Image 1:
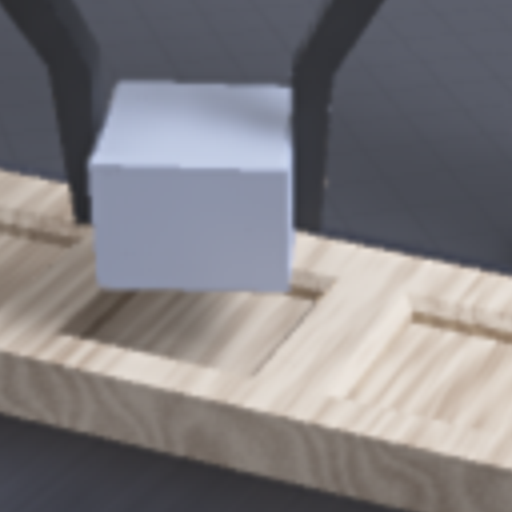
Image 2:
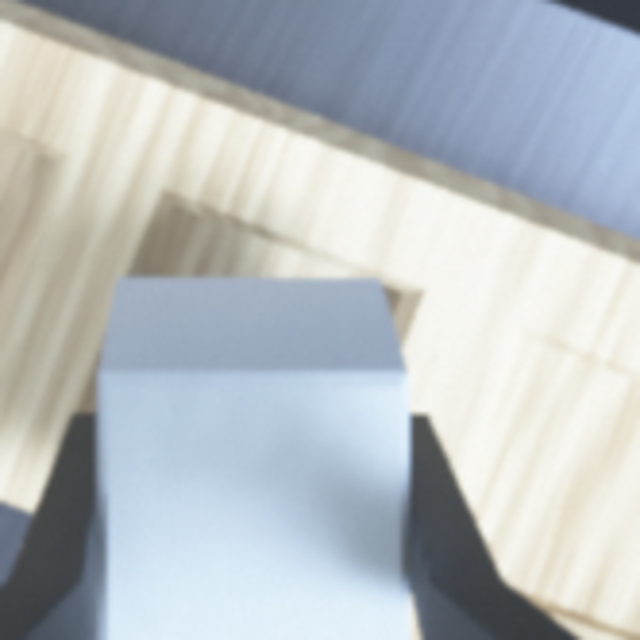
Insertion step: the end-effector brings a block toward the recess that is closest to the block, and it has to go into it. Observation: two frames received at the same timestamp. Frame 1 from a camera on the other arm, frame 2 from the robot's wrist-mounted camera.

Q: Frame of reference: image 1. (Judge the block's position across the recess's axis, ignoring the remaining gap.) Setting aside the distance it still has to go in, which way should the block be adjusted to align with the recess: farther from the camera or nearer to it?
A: Nearer
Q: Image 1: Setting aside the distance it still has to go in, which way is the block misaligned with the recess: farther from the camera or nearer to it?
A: Farther
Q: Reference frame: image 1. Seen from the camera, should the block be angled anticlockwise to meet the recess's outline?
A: No
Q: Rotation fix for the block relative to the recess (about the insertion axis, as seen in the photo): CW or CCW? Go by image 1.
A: CW
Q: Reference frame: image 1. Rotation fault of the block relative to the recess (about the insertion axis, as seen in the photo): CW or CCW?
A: CCW
